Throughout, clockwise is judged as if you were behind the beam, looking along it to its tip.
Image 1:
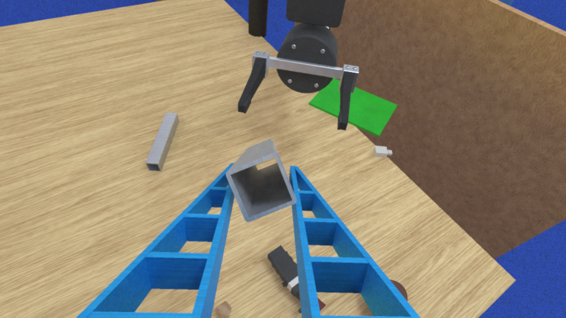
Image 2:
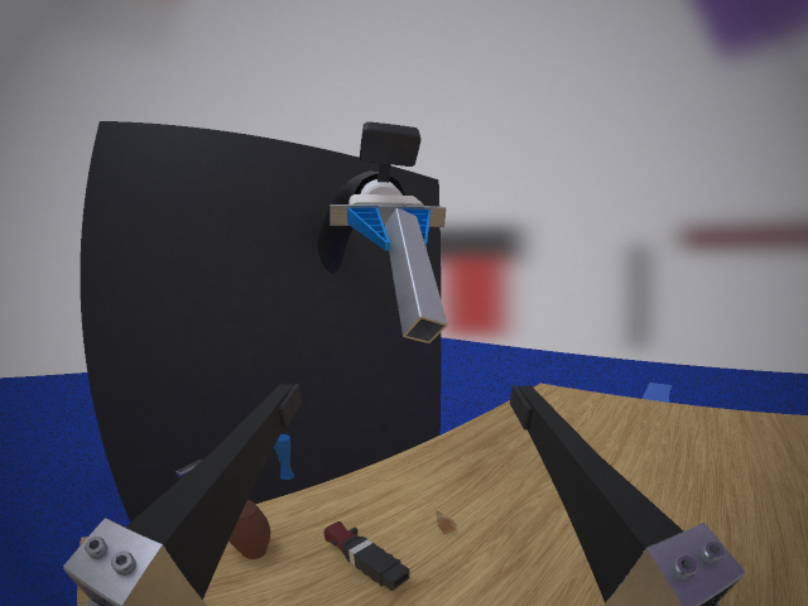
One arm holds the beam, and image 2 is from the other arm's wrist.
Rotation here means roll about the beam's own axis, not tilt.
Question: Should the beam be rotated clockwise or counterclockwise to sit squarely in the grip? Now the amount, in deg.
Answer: Clockwise, 25°

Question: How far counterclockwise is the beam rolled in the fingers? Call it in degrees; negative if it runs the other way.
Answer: 25
